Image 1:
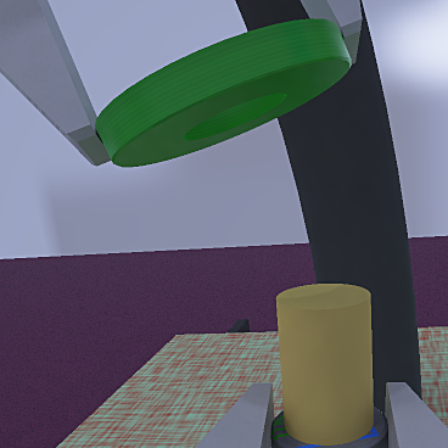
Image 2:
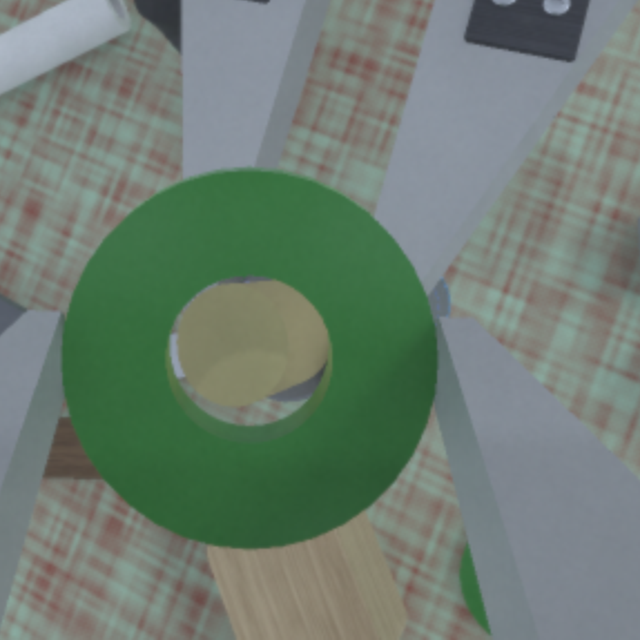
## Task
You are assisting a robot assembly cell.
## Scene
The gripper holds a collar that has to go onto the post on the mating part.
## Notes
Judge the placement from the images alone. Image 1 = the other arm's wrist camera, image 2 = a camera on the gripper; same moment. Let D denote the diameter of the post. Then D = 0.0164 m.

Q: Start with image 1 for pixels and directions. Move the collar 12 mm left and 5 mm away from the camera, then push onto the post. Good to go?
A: No. That move goes the wrong way. Tilt the collar's rear end 20° right and 6° toward the camera, pivoting on its leading end. Move the collar 12 mm right and 5 mm away from the camera. Then push it straight on.
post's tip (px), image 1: [323, 295]
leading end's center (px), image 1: [235, 117]
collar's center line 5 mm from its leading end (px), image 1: [221, 85]
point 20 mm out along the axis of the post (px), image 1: [318, 179]
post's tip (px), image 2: [231, 344]
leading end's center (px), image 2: [249, 345]
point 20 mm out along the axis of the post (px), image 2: [173, 358]
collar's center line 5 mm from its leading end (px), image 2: [249, 358]
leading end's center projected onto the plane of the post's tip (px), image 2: [323, 326]
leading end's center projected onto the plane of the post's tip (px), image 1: [250, 308]
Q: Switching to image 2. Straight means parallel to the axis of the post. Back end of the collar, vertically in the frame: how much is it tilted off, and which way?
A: 13°, down
